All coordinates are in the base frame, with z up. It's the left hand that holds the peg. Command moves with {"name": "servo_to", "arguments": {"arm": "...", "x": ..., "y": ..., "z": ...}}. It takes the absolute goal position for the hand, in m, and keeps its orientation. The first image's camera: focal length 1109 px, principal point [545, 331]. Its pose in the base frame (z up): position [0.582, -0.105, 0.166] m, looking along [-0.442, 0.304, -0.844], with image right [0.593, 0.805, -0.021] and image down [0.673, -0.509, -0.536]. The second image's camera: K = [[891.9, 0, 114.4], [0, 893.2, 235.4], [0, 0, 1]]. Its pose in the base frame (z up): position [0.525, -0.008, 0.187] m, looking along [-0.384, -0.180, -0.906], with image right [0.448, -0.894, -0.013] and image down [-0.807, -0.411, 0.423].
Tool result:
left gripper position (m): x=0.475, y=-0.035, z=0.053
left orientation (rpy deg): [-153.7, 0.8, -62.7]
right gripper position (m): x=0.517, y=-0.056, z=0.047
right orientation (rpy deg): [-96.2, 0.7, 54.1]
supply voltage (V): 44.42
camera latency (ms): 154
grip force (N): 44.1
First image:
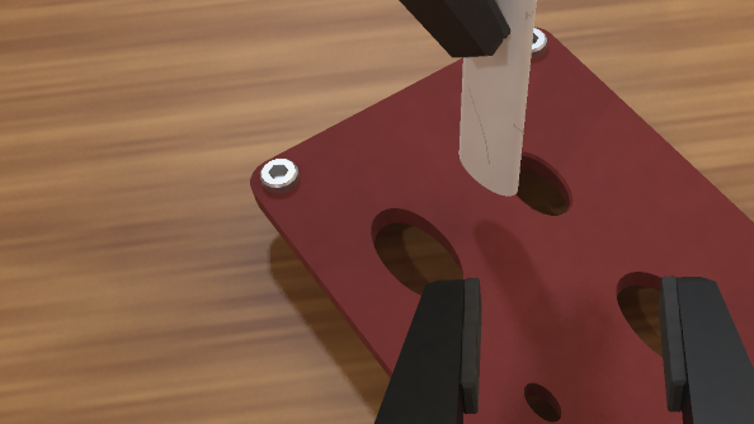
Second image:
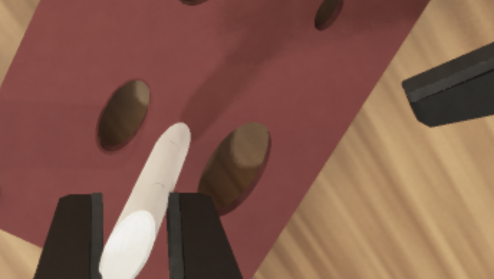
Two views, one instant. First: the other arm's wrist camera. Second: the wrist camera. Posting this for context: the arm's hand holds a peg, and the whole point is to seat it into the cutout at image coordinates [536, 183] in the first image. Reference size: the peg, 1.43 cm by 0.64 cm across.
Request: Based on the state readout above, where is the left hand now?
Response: x=0.475, y=-0.035, z=0.053

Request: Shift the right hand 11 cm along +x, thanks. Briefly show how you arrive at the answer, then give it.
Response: Now at x=0.517, y=-0.056, z=0.047
Move by x=0.110, y=0.000, z=0.000
x: 0.517 + 0.110 = 0.627
y: -0.056 + 0.000 = -0.056
z: 0.047 + 0.000 = 0.047
So: {"name": "servo_to", "arguments": {"arm": "right", "x": 0.627, "y": -0.056, "z": 0.047}}
